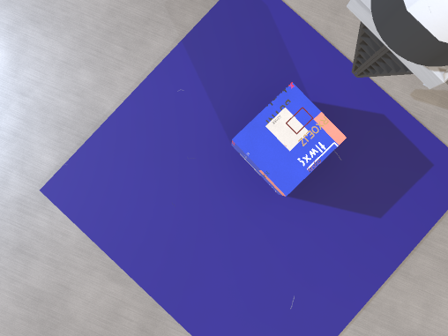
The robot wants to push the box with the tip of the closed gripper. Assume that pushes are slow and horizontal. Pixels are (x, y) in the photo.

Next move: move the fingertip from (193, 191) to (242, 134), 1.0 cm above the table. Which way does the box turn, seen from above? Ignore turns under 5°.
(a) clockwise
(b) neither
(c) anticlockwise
a
